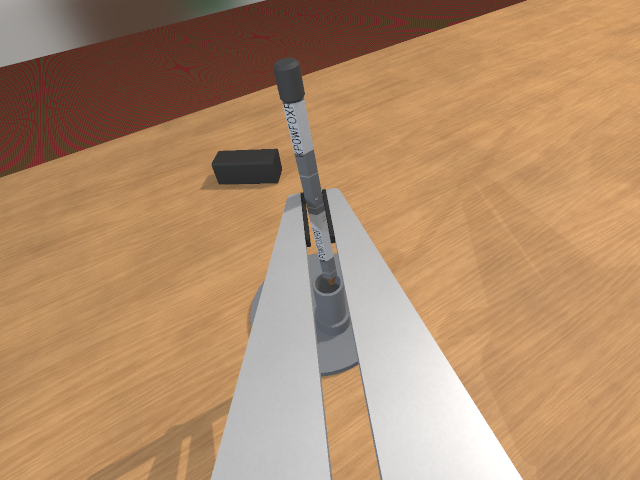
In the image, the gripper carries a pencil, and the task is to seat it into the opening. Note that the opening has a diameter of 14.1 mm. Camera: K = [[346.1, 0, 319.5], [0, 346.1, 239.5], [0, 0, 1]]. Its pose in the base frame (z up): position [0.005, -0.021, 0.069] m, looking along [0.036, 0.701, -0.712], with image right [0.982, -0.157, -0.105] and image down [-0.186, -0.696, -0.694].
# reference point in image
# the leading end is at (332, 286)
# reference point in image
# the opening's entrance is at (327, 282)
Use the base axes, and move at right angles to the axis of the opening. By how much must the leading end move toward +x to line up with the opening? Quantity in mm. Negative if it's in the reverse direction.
-1.5

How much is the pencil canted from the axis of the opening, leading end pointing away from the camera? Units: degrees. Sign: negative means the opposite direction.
1

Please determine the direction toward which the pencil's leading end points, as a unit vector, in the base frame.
[0.05, 0.01, -1.00]

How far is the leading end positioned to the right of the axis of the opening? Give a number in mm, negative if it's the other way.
2.3

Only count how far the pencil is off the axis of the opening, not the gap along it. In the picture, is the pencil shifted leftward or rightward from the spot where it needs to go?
It's shifted rightward.

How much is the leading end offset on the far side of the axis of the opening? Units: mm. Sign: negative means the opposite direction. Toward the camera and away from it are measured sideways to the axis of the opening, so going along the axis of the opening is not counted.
-11.9

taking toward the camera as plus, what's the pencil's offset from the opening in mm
+11.9 mm

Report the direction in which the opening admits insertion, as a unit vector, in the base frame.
[0.00, 0.00, -1.00]

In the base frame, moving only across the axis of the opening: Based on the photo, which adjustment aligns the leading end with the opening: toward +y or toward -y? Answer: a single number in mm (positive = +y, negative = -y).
12.1

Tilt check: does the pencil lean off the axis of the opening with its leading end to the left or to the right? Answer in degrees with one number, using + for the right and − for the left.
3

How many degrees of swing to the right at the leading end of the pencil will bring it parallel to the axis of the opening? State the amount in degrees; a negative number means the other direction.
-3
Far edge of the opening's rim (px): (326, 272)
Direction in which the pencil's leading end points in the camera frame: [0.15, 0.68, 0.72]

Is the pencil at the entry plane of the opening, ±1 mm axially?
No
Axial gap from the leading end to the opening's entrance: 12.1 mm
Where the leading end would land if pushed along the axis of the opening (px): (334, 300)
